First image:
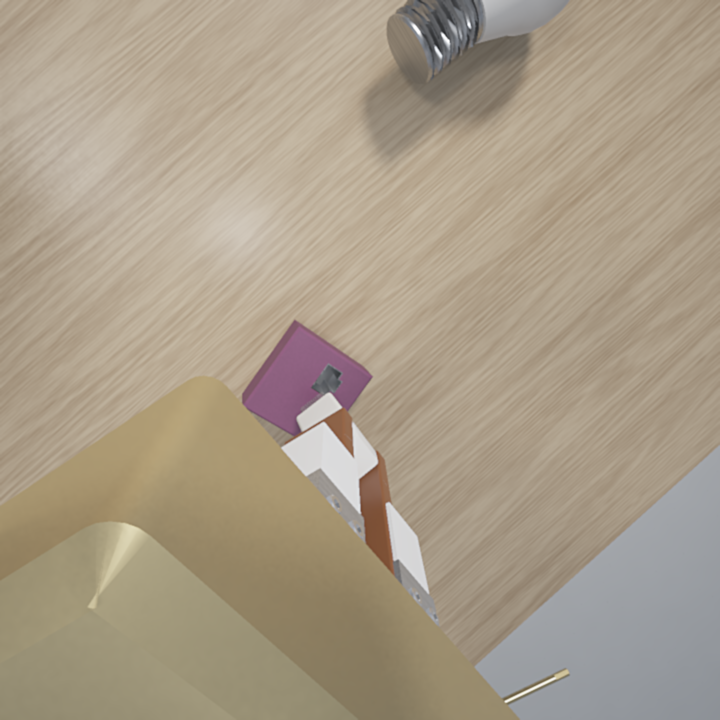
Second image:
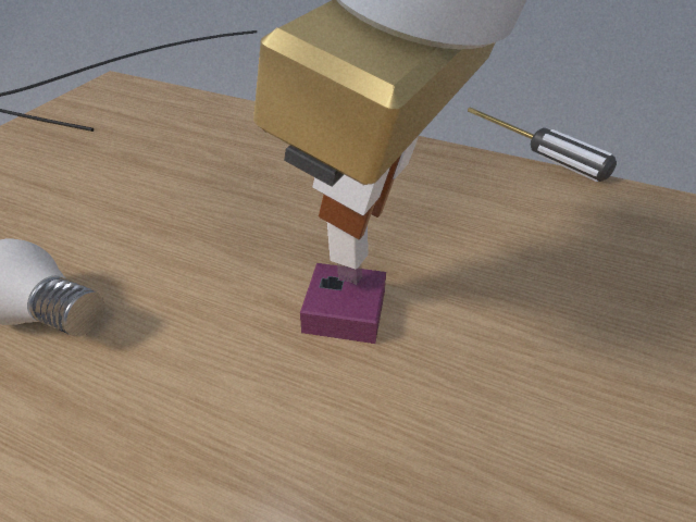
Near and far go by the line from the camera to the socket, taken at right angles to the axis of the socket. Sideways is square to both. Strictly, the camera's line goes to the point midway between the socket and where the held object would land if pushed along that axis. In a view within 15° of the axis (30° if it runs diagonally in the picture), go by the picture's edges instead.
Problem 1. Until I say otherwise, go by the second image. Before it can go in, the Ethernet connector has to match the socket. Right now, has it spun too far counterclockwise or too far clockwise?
clockwise
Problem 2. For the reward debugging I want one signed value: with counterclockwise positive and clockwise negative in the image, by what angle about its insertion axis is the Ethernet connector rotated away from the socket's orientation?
-18.4°
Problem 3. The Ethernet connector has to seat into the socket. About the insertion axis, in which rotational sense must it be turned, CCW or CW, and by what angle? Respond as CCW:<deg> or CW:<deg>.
CCW:18.4
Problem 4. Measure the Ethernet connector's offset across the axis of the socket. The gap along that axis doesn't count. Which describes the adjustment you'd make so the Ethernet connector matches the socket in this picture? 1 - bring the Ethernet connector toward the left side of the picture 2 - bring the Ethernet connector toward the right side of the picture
1
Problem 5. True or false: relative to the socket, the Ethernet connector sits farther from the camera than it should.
False
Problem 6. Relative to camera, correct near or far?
Far
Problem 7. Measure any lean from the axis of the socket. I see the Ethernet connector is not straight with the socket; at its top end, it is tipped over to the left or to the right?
It is tipped to the left.
